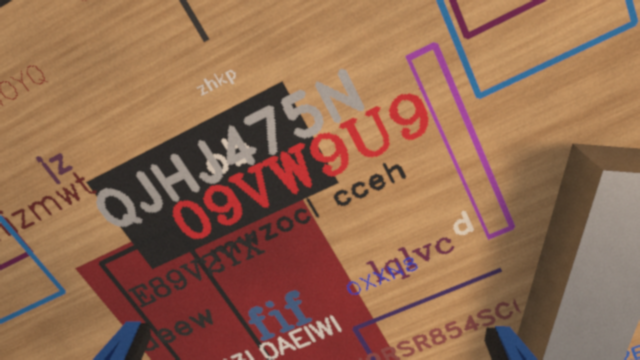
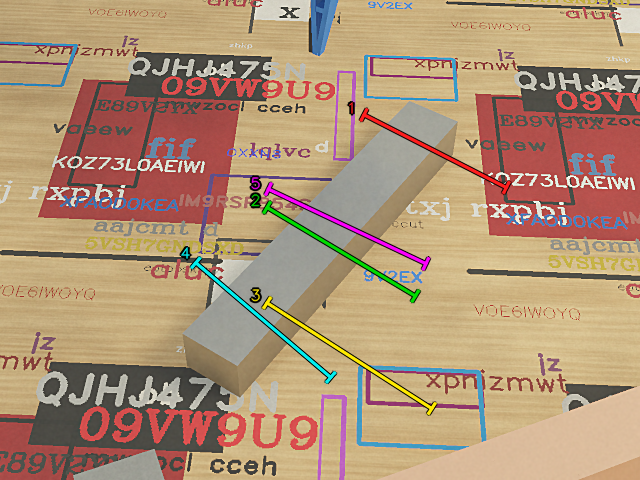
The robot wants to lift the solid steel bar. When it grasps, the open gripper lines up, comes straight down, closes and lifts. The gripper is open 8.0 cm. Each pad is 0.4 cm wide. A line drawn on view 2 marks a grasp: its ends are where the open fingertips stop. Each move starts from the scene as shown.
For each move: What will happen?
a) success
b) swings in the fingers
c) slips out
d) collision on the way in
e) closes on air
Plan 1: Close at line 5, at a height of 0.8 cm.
a
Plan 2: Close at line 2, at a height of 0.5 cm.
a
